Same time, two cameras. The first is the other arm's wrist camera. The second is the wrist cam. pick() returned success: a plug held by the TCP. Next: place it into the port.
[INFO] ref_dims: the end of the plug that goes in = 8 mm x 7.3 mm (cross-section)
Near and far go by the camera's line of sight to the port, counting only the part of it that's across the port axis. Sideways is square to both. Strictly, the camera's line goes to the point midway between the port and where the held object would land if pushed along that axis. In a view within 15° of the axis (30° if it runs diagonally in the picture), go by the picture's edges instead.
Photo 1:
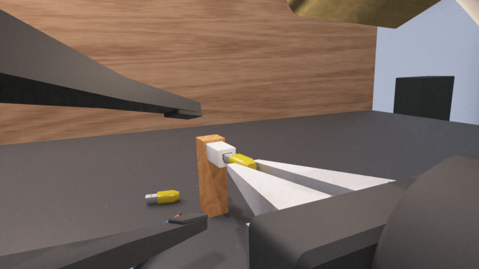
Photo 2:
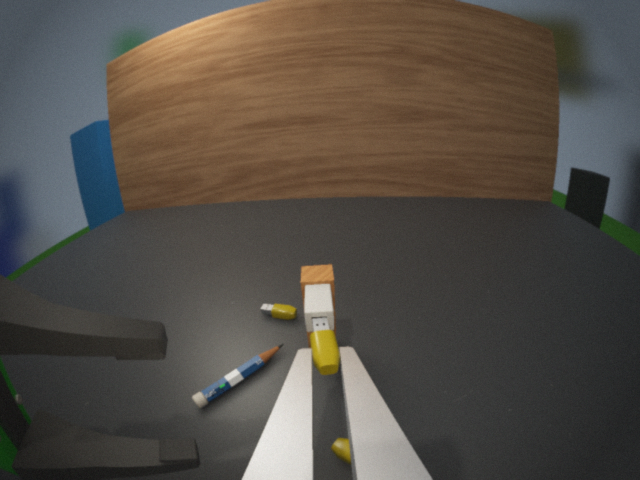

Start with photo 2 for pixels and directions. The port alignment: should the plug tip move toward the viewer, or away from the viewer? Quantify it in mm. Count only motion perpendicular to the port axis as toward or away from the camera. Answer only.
0.0 mm

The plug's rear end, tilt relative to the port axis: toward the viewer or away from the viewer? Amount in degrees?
0.3 degrees toward

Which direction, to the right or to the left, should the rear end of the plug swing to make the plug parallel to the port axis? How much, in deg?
5.6 degrees left

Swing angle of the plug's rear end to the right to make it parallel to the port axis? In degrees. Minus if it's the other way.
-5.6
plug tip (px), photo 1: (227, 158)
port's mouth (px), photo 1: (227, 157)
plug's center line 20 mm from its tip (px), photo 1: (241, 163)
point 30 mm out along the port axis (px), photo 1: (244, 167)
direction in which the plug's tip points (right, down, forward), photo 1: [-0.53, -0.15, 0.83]
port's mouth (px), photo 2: (319, 321)
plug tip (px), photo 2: (319, 322)
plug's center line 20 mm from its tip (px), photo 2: (324, 348)
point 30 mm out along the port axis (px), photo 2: (321, 363)
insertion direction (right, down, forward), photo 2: [-0.03, -0.39, 0.92]
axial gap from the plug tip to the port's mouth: 0.5 mm
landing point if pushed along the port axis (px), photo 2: (319, 322)
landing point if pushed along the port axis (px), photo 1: (227, 157)
